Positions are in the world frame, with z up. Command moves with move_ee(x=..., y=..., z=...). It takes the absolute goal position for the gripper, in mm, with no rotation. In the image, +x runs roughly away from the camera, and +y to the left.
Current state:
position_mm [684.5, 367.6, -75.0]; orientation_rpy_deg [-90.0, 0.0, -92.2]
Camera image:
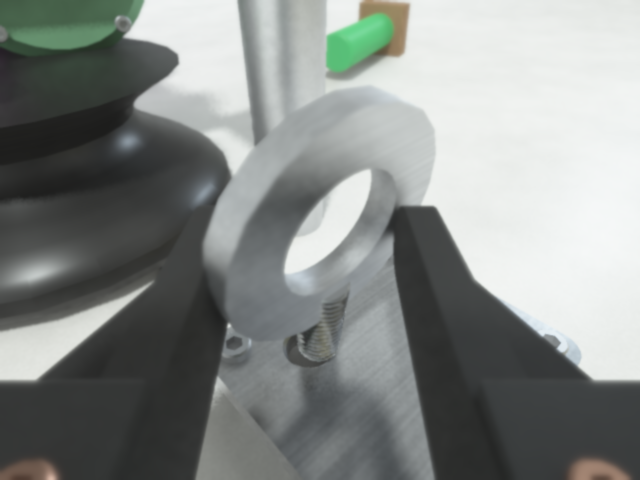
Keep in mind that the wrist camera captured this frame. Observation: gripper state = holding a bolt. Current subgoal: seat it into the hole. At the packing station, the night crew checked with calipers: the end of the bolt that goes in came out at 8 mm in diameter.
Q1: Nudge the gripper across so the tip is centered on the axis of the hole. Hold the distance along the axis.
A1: move_ee(x=685.9, y=369.1, z=-75.0)
